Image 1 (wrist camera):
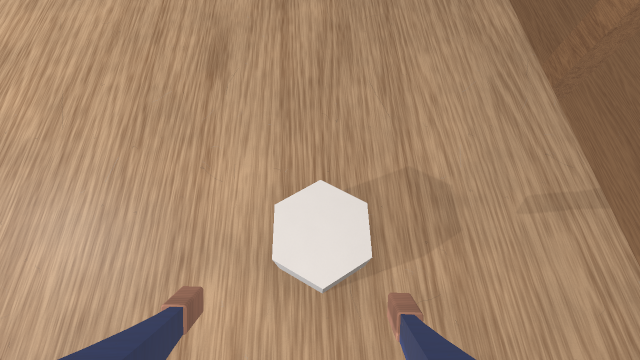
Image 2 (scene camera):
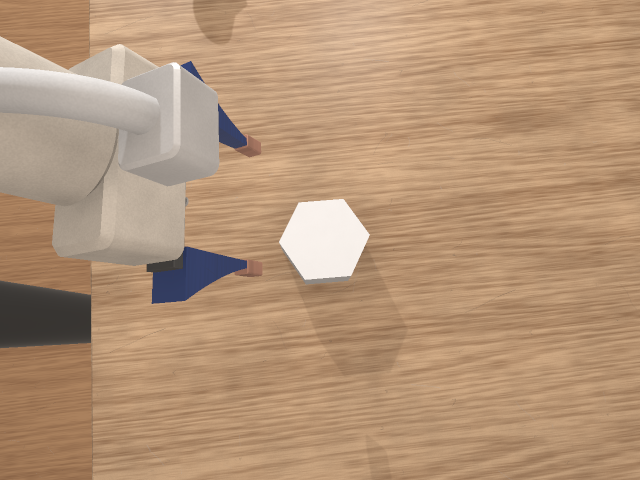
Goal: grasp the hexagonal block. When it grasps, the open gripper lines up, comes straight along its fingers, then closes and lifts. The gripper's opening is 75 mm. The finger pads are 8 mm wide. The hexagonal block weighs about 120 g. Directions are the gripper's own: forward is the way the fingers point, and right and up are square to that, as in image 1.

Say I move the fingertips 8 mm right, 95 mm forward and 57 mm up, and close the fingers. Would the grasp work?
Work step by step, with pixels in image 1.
Open fingertips: (268, 158) and (373, 161)
Their height above the table: 46 mm
Way in: clear.
Between the pads: nothing. They close 13 mm to the side of it.
Answer: No.
